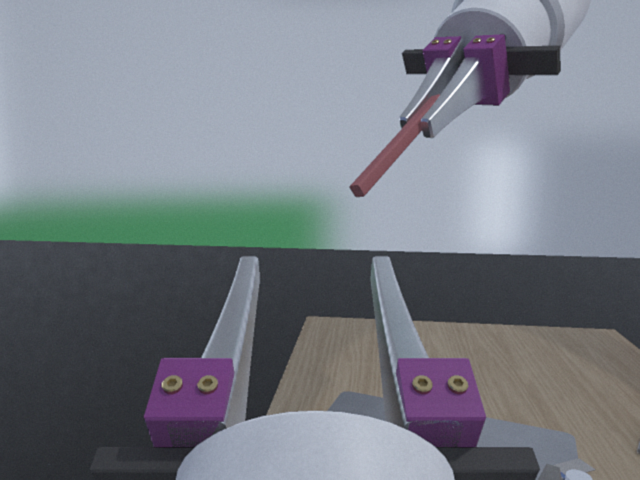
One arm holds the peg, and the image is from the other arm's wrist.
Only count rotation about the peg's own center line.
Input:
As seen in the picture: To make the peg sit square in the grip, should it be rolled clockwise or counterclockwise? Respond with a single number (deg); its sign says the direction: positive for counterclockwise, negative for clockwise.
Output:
-16
